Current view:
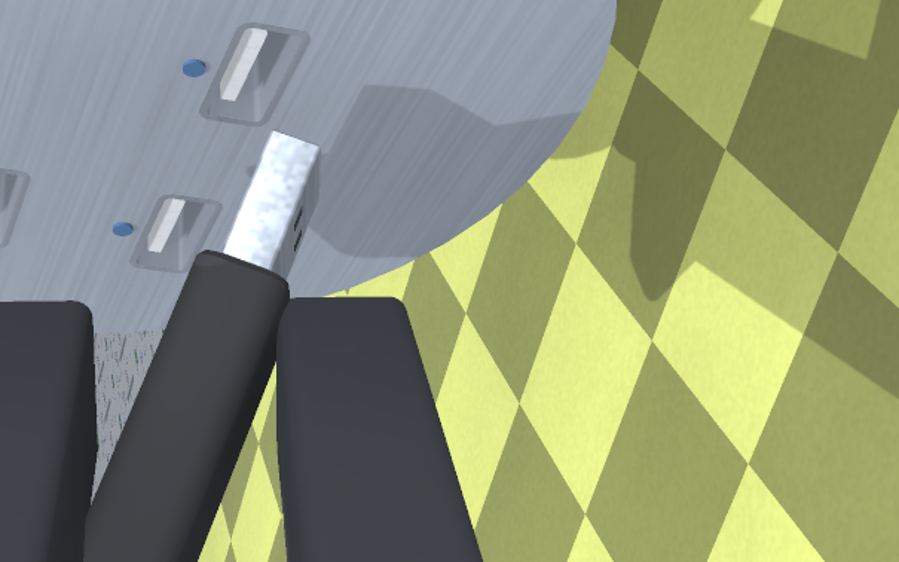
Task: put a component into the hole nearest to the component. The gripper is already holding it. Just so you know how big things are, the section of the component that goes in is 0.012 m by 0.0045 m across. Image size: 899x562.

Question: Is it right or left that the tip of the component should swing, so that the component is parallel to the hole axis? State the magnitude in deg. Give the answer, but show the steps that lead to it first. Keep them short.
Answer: Tip at (297, 162)
30 mm back along its center line: (165, 485)
If it were straight, that would be at (313, 485)
The difference has a component of 150.7 px left
At about 12.76 px/mm, that's 150.7 / 12.76 = 11.8 mm
Its rear end leans asin(11.8 / 30) = 23° that way, so its tip points right
Final answer: 23° left

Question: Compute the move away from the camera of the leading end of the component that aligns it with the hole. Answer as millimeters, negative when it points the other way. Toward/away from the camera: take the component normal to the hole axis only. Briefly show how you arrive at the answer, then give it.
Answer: Tip at (297, 162), hole at (253, 76)
Gap along the axis ≈ 6.4 mm
Pushed straight in, it lands at (293, 104)
Its miss has a component of 30.1 px away from the camera
Scale that way ≈ 6.94 px/mm
Offset = 30.1 / 6.94 = 4.3 mm
Final answer: -4.3

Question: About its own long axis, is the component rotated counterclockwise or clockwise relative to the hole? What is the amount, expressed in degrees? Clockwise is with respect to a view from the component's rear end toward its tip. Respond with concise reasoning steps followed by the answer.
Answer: Across its tip, its midline runs from (272, 154) to (321, 171)
Matched to the hole, that would run from (273, 152) to (320, 173)
So it's rolled about 16° counterclockwise
Final answer: 16° counterclockwise

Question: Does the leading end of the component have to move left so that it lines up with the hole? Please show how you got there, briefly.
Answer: Tip at (297, 162), hole at (253, 76)
Gap along the axis ≈ 6.4 mm
Pushed straight in, it lands at (293, 104)
Its miss has a component of 39.4 px right
Scale that way ≈ 11.33 px/mm
Offset = 39.4 / 11.33 = 3.5 mm
Final answer: yes

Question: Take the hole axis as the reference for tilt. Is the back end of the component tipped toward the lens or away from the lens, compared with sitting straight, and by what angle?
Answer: Away from the lens, 13°

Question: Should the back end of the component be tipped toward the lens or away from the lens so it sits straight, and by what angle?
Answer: Toward the lens, 13°
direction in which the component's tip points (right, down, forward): [0.37, -0.86, 0.34]
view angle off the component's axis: 69°
